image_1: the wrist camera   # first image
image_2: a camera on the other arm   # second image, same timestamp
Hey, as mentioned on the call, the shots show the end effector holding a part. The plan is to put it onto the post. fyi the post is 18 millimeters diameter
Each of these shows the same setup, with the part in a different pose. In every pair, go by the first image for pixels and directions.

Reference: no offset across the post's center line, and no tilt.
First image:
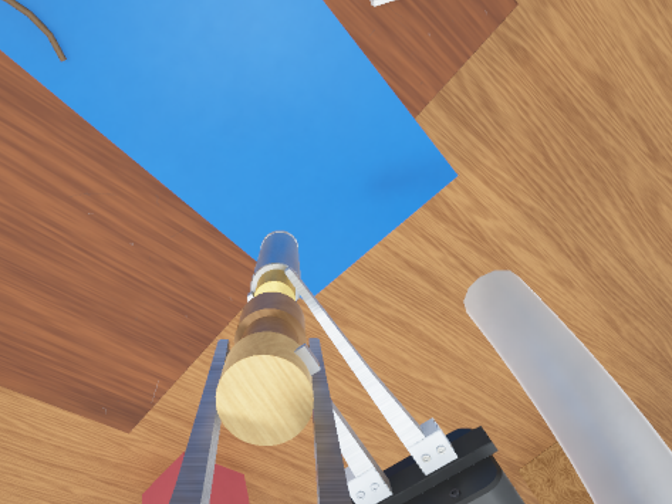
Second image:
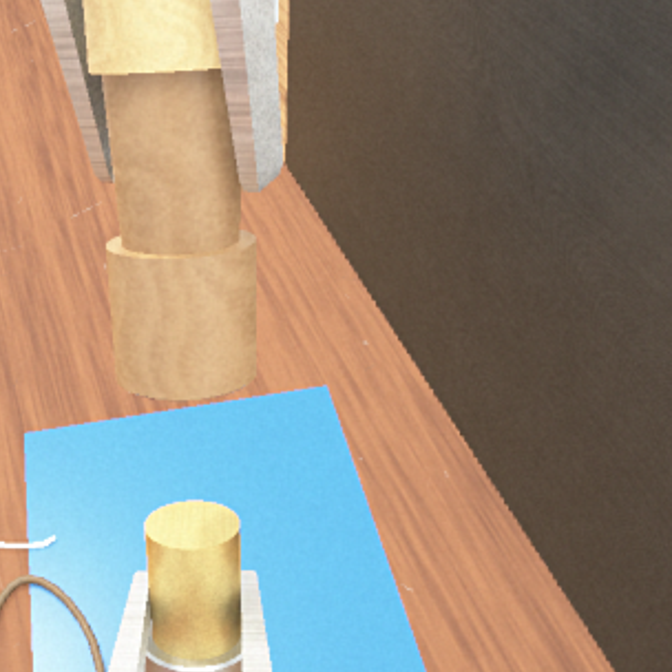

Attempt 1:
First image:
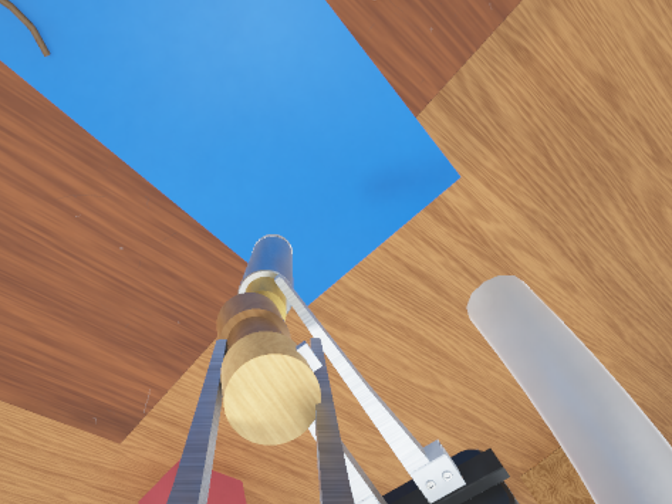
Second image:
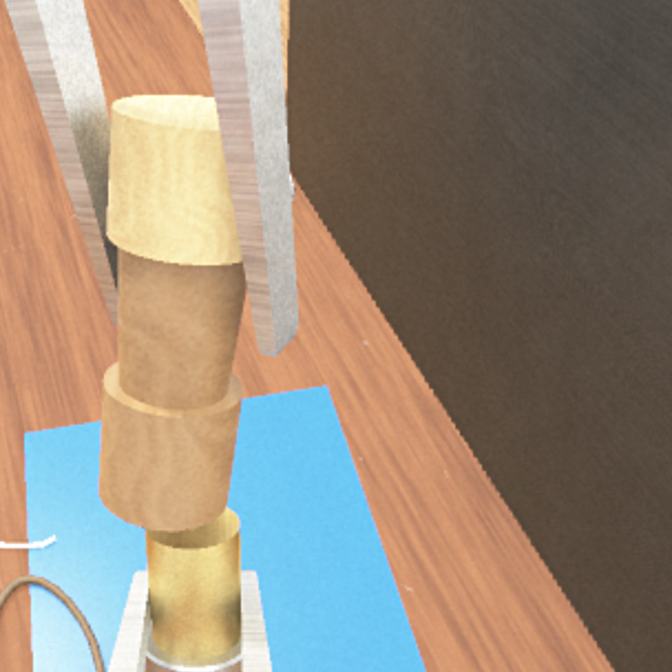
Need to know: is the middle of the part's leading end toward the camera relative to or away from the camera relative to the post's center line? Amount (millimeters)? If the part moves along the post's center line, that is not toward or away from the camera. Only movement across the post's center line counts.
away, 3.1 mm

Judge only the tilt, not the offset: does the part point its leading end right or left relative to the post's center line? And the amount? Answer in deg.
left, 9 degrees

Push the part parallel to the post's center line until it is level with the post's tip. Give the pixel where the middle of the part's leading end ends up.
x=250, y=318

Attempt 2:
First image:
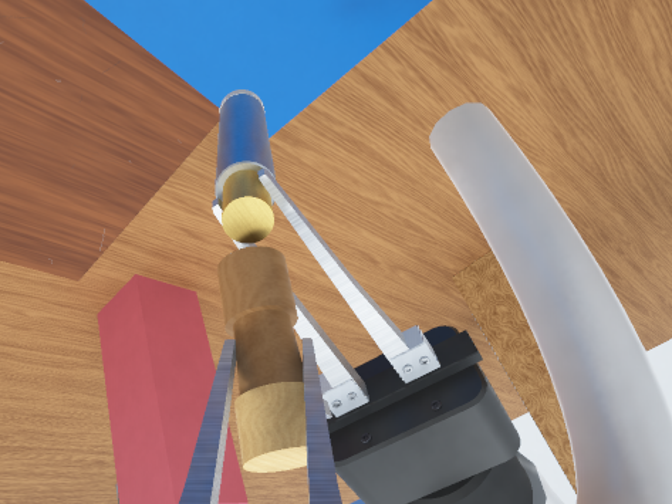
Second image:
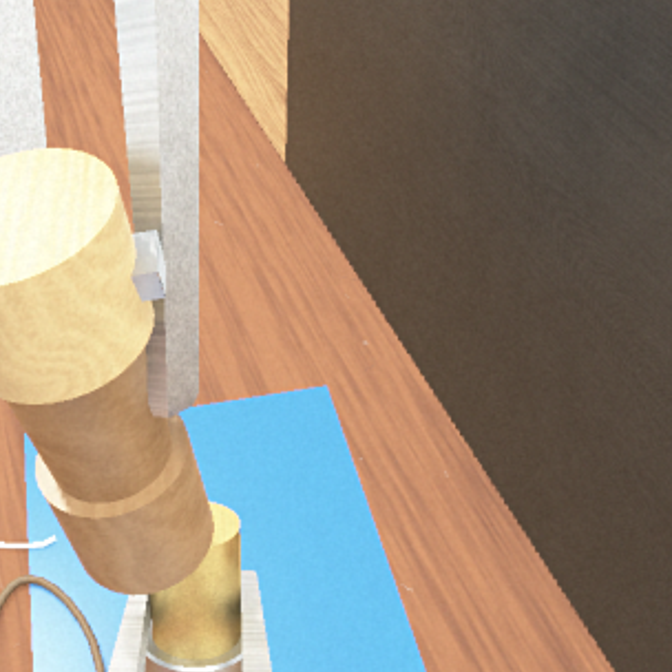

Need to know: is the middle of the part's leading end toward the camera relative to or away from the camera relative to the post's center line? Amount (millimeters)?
away, 14.8 mm

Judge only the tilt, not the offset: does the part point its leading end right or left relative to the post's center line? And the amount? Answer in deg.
left, 6 degrees

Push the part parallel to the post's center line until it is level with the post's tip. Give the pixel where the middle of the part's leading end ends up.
x=250, y=257

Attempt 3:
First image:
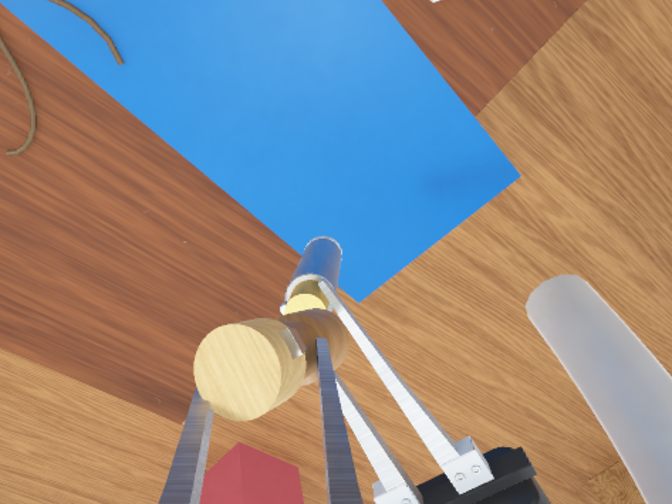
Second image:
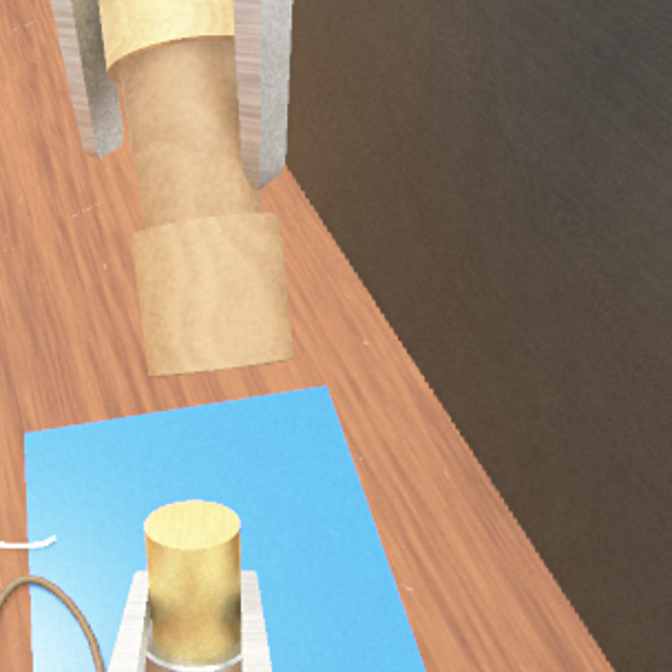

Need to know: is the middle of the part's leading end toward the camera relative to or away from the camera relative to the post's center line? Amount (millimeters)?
toward, 1.6 mm

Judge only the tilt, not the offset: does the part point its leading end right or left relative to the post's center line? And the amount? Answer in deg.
right, 17 degrees

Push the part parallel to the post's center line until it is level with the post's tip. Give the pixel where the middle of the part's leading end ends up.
x=322, y=314
